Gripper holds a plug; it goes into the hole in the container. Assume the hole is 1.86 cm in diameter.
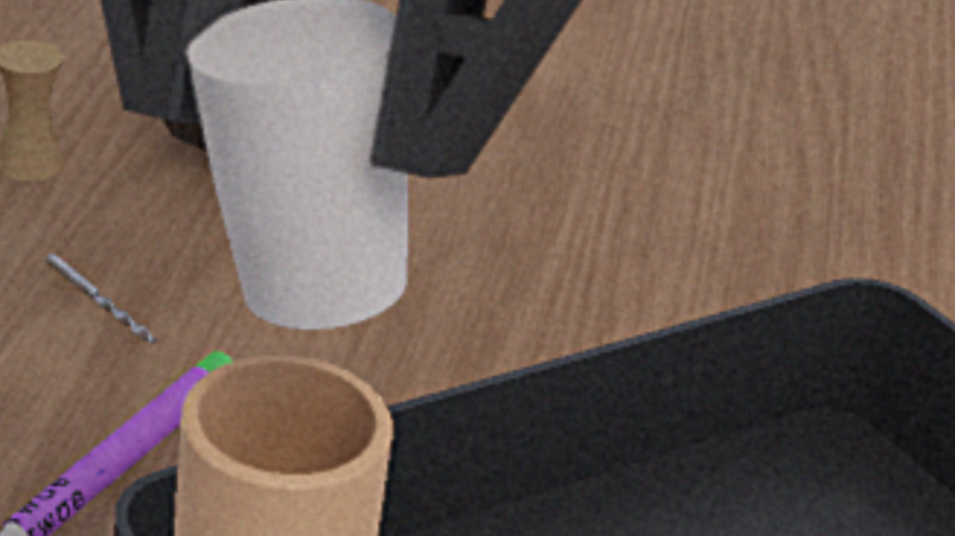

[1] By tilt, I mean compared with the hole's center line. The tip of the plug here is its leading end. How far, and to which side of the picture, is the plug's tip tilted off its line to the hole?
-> 11° to the right
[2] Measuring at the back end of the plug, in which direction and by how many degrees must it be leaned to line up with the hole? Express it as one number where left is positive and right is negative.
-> -11°
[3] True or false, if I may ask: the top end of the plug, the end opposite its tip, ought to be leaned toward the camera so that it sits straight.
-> True
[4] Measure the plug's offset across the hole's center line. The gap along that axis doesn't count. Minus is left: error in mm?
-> 2.4 mm
